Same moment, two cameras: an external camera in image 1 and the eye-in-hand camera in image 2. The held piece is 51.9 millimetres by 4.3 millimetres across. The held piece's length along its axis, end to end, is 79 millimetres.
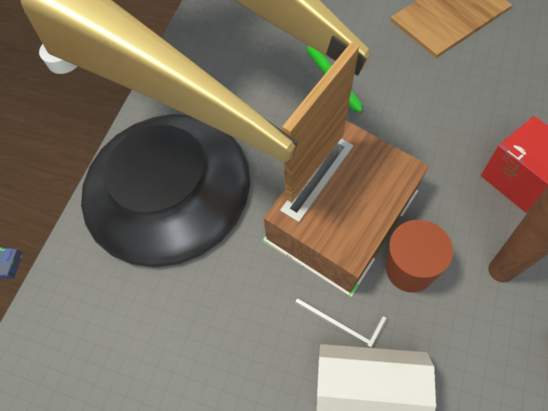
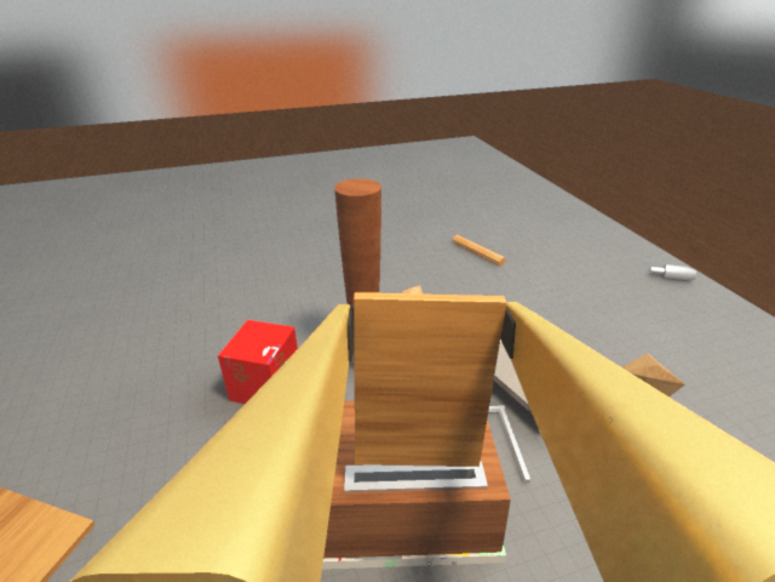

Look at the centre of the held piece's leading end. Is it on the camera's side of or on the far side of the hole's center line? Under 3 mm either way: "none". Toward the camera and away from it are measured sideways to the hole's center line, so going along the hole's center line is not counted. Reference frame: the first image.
none

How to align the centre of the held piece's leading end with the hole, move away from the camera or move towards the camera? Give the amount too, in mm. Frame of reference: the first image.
towards, 0.6 mm

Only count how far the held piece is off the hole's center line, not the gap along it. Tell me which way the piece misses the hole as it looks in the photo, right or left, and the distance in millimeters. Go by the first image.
Left, 2.3 millimeters

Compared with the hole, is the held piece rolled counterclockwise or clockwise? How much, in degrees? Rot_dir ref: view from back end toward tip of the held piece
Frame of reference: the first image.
clockwise, 1.6 degrees

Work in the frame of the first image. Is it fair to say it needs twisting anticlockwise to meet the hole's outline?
Yes

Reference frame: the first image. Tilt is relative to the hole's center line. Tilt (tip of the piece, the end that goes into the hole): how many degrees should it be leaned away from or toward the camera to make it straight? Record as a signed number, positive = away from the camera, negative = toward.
-2.3°

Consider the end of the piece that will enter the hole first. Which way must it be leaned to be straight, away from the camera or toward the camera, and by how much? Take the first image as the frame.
Toward the camera, 2.3°

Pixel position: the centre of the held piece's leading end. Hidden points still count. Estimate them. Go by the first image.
(315, 167)

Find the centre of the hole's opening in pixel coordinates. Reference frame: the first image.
(317, 176)

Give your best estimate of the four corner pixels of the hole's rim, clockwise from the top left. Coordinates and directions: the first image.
(337, 142), (344, 146), (296, 213), (289, 208)

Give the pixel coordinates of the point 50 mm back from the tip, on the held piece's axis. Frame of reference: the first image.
(318, 121)

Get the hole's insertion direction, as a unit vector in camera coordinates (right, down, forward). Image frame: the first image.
[0.03, 0.40, 0.92]

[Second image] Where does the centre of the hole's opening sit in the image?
(414, 475)

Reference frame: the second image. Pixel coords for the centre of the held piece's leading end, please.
(416, 462)

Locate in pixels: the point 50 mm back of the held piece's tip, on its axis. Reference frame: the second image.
(424, 366)

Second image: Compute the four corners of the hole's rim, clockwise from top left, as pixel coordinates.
(354, 472), (474, 468), (476, 478), (353, 482)

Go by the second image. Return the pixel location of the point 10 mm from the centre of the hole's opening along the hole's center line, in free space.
(415, 459)

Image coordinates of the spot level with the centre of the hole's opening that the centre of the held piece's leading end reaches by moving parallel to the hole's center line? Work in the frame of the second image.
(416, 479)

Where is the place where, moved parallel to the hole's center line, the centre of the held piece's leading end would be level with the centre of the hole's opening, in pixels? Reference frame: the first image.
(314, 175)
